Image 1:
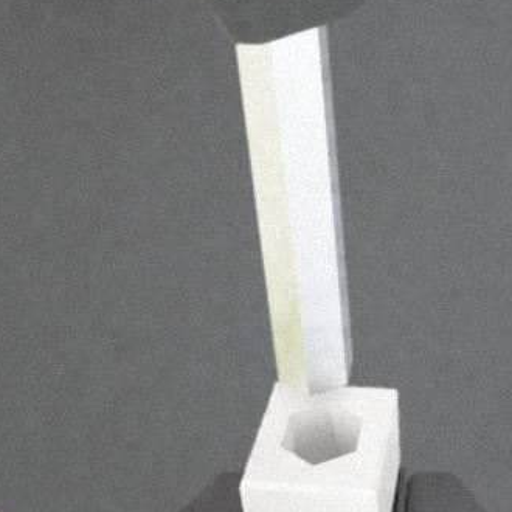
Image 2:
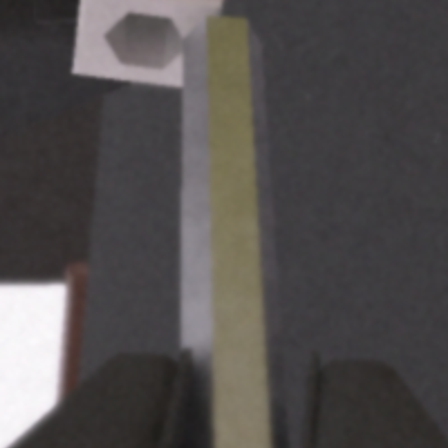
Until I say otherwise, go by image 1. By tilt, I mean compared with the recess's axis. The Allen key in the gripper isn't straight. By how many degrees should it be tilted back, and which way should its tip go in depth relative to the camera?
4°, tip away from the camera
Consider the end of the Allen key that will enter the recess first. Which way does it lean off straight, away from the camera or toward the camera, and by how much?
Toward the camera, 4°
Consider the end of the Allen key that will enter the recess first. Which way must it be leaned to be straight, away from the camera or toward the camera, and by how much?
Away from the camera, 4°
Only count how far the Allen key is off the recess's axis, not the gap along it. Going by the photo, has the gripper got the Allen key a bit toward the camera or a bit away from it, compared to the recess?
A bit away from the camera, 6.3 mm.
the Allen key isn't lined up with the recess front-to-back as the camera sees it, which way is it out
back, away from the camera
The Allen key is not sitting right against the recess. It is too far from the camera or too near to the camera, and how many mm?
Too far from the camera, by 6.3 mm.
